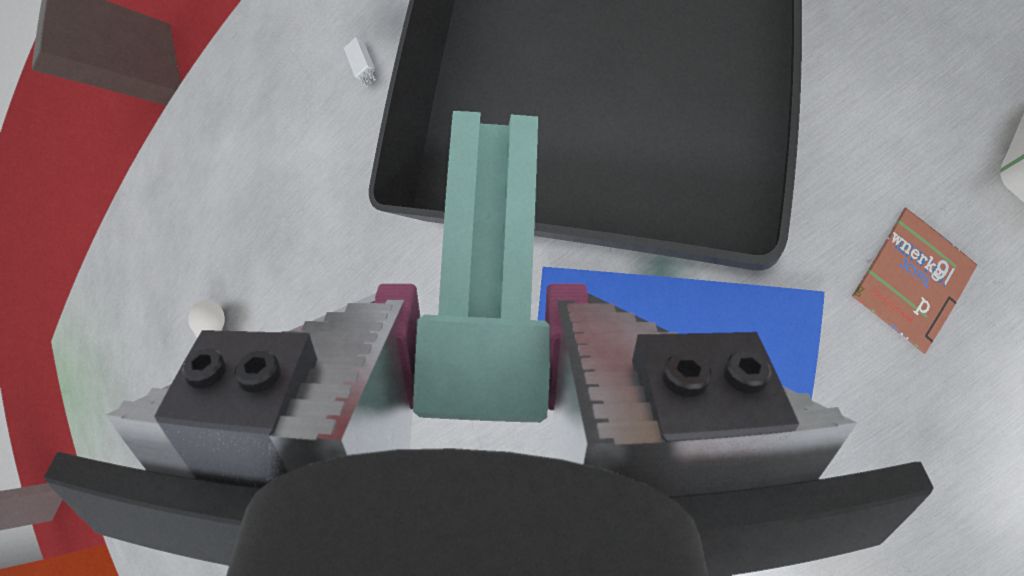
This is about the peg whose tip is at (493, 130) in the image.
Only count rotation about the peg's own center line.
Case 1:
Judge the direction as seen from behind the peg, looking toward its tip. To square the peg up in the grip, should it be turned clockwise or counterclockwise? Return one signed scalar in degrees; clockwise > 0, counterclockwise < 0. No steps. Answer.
-5

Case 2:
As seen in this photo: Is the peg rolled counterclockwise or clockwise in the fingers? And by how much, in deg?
5 degrees clockwise
